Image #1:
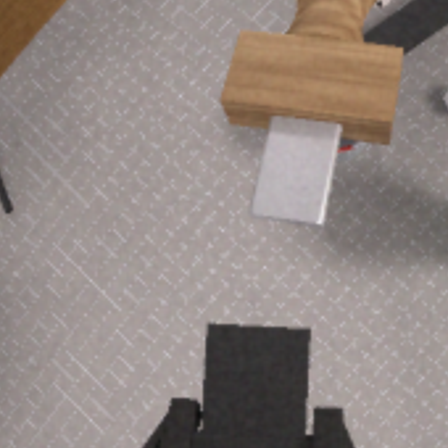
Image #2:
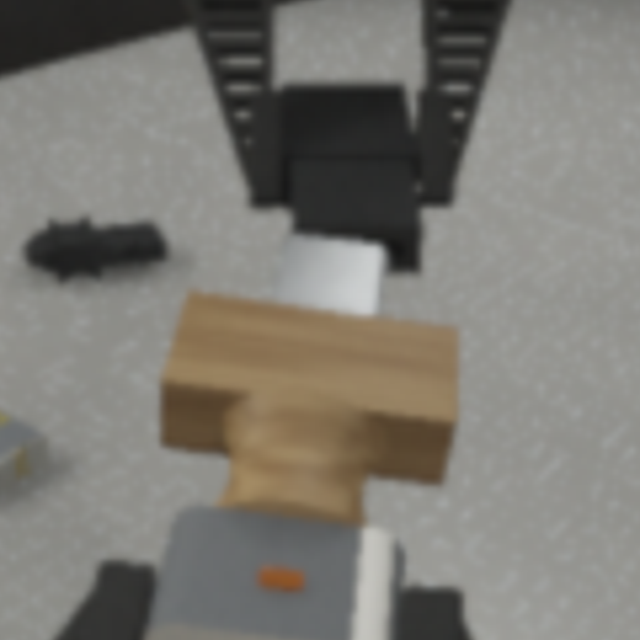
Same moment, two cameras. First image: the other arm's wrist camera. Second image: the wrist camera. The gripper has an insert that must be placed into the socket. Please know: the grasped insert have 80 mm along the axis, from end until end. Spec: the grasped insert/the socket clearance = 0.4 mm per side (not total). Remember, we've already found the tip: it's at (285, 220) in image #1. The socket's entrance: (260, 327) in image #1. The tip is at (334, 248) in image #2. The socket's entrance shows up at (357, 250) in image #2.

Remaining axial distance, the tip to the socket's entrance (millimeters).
21.9 mm

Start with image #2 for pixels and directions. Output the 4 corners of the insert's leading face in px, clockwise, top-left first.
(285, 233), (385, 247), (382, 263), (284, 249)

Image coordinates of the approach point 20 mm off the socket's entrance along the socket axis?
(363, 315)

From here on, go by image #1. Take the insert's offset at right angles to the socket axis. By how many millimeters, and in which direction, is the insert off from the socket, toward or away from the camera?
14.8 mm toward the camera

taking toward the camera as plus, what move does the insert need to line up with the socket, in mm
-14.8 mm

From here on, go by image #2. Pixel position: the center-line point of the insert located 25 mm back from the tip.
(318, 348)

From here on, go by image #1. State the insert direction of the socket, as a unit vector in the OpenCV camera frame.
[-0.04, 0.98, -0.19]

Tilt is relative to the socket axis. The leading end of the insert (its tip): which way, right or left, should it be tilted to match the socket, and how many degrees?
Right, 8°

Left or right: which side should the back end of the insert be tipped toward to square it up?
Left

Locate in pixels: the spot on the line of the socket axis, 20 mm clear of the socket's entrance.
(265, 243)

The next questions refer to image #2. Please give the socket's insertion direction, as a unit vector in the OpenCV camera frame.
[-0.10, -0.58, 0.81]

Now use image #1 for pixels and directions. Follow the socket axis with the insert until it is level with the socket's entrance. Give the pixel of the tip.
(279, 323)

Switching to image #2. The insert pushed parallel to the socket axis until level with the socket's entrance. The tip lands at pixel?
(329, 180)

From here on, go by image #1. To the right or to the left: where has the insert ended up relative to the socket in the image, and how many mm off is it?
To the right, 4.1 mm

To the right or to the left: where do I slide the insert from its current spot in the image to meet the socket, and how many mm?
To the left, 4.1 mm

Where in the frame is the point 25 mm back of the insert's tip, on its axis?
(307, 117)

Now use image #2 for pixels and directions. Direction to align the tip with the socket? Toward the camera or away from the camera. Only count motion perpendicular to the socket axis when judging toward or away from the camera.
away

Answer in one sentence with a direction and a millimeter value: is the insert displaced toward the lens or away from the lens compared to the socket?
It is displaced 14.8 mm toward the lens.
